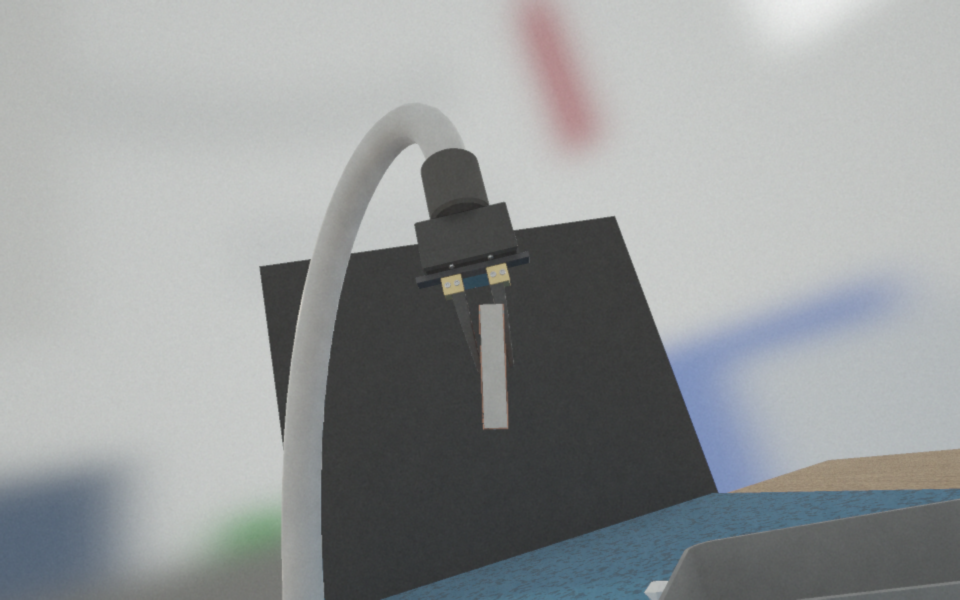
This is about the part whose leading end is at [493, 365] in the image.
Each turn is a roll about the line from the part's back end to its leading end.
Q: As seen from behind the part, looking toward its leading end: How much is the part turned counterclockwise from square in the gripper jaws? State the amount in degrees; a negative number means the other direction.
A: 11
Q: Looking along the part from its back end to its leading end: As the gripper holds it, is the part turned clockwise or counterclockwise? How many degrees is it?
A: 11 degrees counterclockwise
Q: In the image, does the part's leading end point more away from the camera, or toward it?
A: Toward
